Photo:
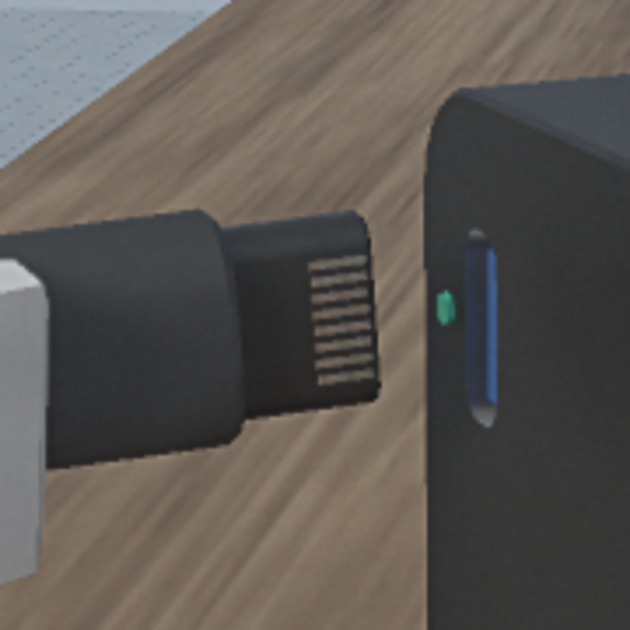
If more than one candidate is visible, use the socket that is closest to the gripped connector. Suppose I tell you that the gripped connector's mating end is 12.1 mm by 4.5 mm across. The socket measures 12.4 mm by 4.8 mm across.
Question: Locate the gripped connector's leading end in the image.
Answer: (367, 305)
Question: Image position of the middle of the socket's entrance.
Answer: (480, 328)
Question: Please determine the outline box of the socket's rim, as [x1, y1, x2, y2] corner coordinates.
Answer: [465, 229, 496, 426]
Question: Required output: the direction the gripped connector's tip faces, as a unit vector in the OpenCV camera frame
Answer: [0.98, -0.12, 0.14]
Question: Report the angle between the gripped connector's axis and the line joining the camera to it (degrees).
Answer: 76
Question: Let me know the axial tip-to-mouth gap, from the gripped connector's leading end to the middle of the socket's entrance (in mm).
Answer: 7.5
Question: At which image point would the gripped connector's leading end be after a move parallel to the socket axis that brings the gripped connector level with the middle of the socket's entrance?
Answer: (479, 294)
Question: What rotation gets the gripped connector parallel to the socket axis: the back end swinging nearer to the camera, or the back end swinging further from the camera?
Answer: Nearer
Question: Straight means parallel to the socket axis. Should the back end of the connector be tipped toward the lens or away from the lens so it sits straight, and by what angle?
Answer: Toward the lens, 6°
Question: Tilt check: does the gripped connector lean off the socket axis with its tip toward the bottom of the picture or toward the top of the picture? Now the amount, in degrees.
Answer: 2° up
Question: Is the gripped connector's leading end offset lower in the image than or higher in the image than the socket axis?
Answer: Higher
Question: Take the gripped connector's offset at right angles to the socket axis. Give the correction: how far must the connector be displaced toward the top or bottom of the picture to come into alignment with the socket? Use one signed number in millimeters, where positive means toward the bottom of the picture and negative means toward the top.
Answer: +2.1 mm
